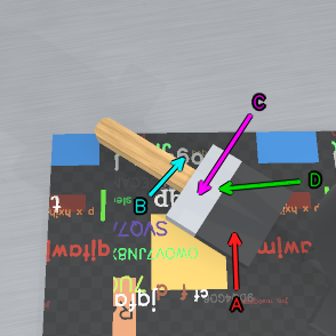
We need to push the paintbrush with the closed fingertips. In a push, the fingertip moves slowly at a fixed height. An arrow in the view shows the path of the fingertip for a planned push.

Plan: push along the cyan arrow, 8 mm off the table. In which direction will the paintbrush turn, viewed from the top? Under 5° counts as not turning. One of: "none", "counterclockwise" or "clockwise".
clockwise
